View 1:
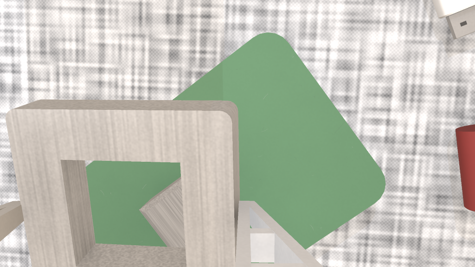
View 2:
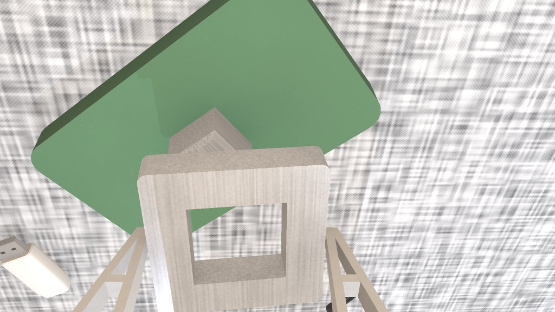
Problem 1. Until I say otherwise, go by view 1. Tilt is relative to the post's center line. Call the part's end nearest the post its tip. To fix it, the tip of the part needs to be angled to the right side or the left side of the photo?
It needs to be angled to the left side.
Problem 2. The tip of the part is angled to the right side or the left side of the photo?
It is angled to the right side.
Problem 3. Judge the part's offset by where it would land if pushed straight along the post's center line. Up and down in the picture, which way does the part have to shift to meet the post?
Down
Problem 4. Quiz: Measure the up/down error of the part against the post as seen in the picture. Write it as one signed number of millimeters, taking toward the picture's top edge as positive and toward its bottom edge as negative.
+12.0 mm
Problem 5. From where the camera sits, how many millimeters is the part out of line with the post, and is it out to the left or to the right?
9.0 mm, to the left
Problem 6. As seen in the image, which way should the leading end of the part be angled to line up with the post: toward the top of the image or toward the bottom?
bottom
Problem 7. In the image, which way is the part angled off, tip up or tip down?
Tip up
